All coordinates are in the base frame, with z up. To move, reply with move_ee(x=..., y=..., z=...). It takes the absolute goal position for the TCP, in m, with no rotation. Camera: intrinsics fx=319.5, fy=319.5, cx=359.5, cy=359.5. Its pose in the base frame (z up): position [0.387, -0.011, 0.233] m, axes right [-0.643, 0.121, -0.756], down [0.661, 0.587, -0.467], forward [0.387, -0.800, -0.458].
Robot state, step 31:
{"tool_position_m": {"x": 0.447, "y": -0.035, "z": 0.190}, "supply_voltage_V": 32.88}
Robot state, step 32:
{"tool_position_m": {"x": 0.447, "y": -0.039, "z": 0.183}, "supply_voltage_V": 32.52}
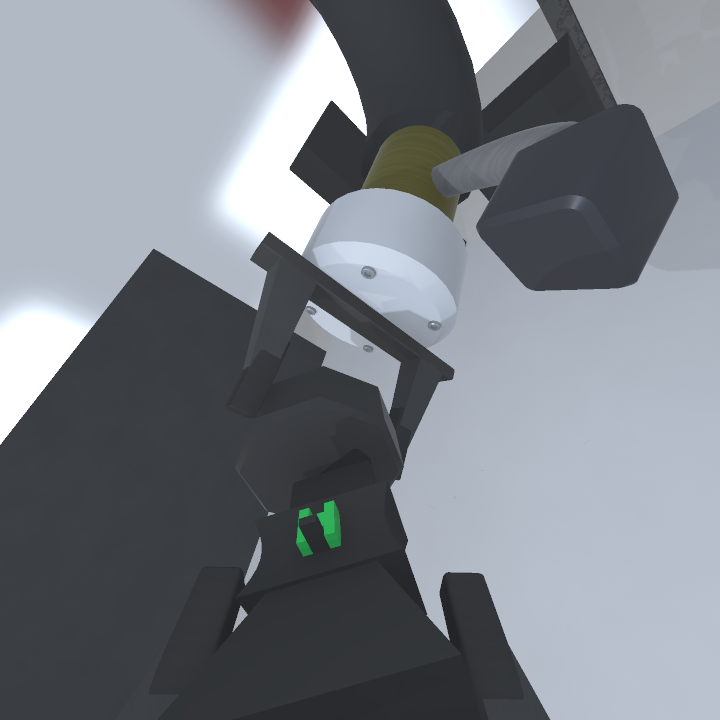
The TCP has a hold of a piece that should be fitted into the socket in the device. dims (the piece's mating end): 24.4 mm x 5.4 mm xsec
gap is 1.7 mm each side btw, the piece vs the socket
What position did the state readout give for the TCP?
{"x": 0.447, "y": -0.039, "z": 0.183}
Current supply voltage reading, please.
32.52 V
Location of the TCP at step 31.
{"x": 0.447, "y": -0.035, "z": 0.190}
